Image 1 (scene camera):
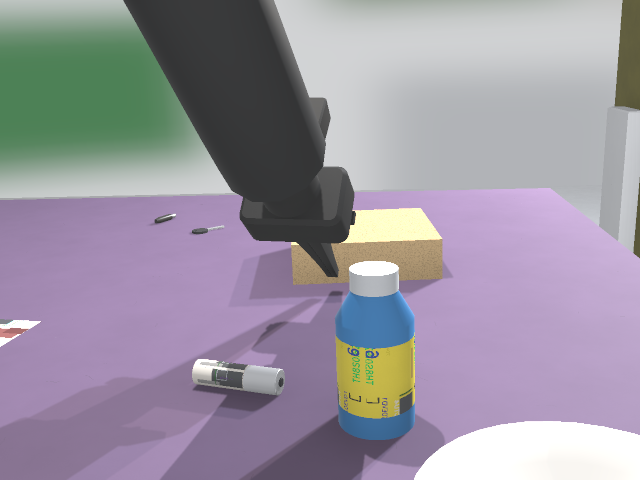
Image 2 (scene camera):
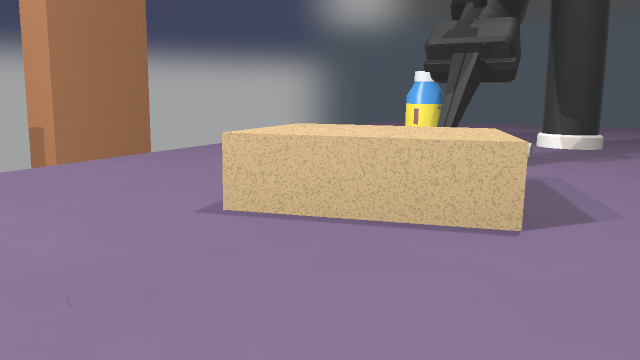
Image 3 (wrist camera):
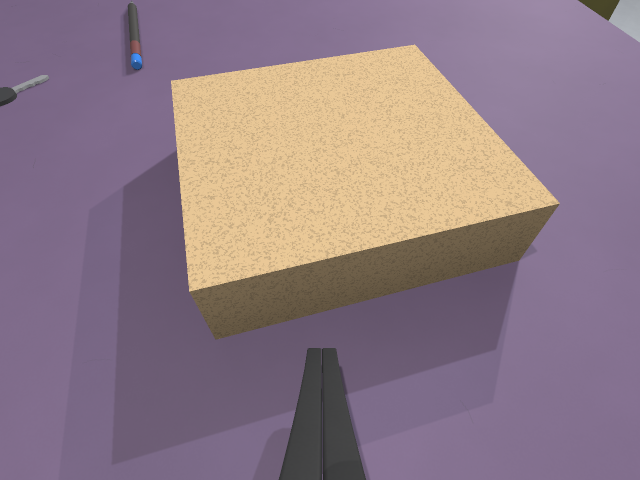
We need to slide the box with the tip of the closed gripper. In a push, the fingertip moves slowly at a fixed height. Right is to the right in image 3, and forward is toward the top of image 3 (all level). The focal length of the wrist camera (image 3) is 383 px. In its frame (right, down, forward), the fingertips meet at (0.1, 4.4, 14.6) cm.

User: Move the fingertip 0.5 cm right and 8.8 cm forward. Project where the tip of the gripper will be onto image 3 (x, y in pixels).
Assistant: (331, 191)

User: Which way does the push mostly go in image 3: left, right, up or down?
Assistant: up

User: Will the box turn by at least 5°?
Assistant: No.

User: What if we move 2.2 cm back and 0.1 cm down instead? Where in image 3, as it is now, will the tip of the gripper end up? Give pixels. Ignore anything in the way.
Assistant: (322, 419)

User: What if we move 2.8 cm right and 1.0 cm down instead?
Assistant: (391, 365)

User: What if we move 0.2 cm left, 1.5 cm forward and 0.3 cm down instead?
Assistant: (316, 324)
